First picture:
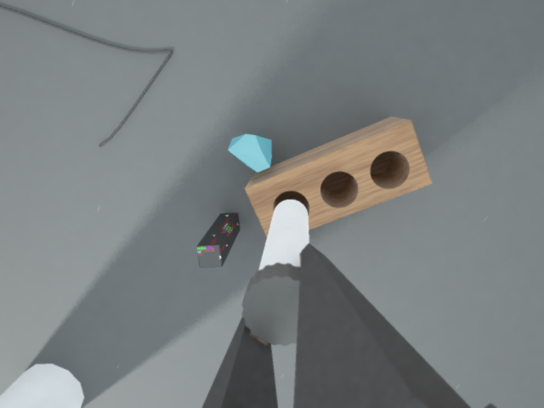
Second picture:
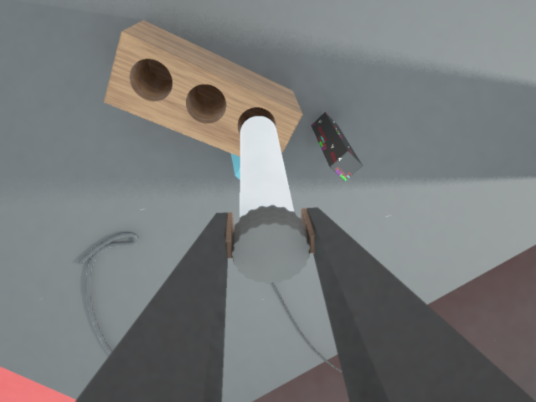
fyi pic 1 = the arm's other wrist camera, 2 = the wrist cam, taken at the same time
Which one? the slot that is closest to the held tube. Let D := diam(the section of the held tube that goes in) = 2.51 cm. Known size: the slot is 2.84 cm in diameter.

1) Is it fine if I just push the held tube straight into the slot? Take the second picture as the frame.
Yes. It's lined up and straight, so slide it straight in.
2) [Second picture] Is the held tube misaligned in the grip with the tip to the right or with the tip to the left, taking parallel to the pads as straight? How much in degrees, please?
0°
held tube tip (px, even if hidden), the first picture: [290, 215]
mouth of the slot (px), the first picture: [291, 208]
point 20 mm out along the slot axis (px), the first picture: [290, 216]
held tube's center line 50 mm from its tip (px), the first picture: [288, 240]
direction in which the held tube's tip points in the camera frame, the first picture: [0.08, -0.27, 0.96]
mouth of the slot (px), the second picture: [256, 126]
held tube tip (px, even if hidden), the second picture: [258, 133]
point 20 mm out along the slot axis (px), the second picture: [257, 136]
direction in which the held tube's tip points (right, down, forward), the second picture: [-0.06, -0.53, 0.84]
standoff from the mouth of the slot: 15 mm
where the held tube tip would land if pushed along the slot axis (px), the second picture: [257, 125]
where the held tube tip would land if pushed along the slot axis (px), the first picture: [291, 209]
